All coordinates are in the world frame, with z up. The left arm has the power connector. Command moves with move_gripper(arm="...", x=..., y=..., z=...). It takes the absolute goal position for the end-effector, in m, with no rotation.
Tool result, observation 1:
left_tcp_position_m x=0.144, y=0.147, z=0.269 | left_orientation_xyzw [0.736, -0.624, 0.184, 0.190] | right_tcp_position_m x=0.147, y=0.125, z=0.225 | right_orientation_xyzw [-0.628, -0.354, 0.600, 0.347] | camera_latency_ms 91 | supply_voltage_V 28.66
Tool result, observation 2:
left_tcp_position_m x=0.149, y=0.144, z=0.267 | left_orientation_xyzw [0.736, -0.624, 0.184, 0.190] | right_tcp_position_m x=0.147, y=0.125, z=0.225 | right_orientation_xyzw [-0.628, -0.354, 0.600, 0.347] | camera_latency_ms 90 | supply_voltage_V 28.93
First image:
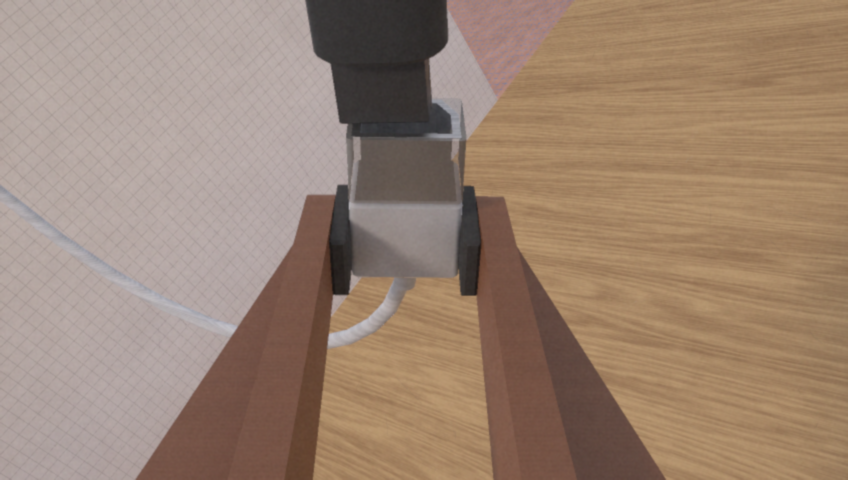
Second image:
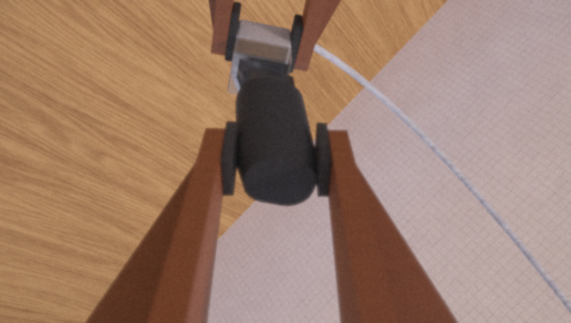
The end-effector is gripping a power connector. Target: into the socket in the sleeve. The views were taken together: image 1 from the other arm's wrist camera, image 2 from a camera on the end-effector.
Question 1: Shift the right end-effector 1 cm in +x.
move_gripper(arm="right", x=0.157, y=0.125, z=0.225)
